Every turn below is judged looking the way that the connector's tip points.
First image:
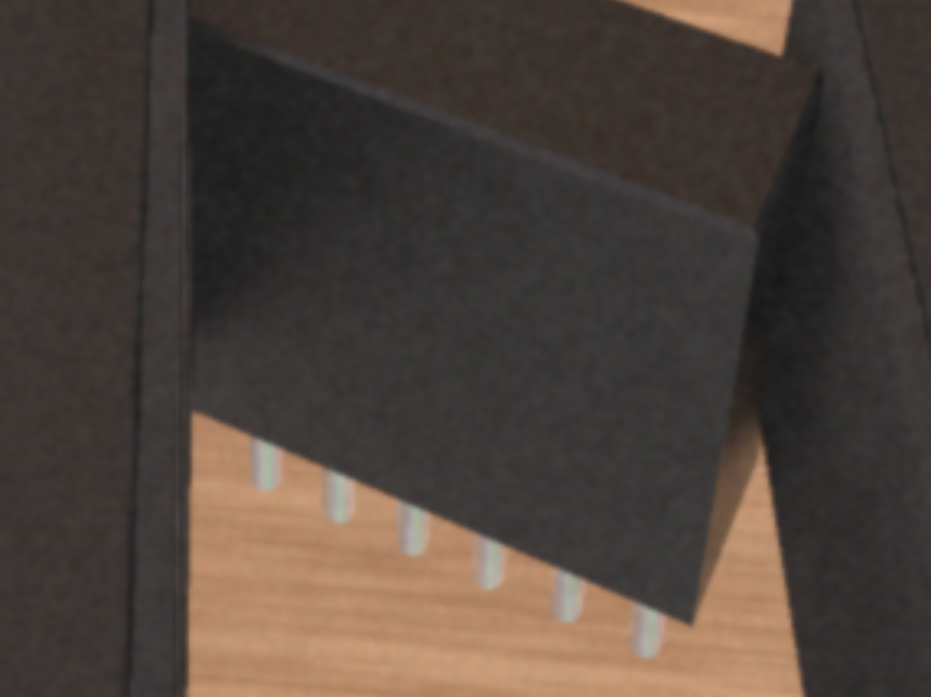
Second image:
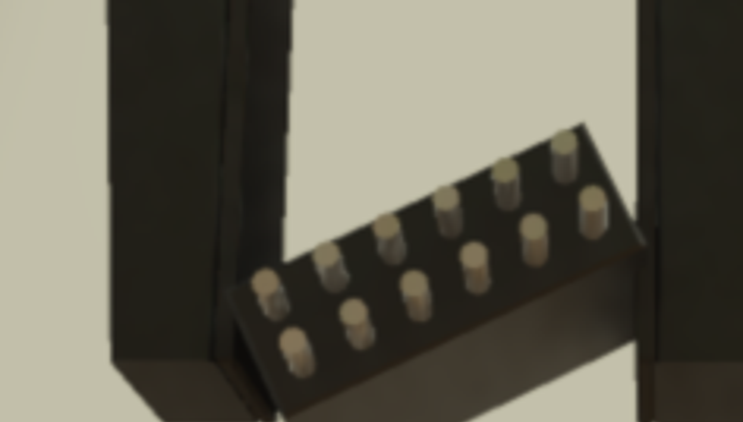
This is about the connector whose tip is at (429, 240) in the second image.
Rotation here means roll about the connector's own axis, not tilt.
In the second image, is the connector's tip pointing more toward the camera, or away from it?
toward
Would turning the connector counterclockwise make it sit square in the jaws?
yes
